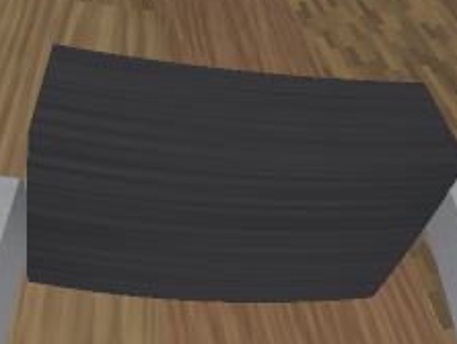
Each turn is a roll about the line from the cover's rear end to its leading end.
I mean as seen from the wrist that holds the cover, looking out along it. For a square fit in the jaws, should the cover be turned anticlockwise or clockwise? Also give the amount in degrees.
11° anticlockwise
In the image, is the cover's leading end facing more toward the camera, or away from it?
away
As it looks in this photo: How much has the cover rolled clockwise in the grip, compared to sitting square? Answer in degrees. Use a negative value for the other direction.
+11
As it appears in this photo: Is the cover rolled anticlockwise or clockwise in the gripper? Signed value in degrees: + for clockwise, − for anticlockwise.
+11
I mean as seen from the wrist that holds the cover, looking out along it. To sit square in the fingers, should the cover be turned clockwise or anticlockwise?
anticlockwise
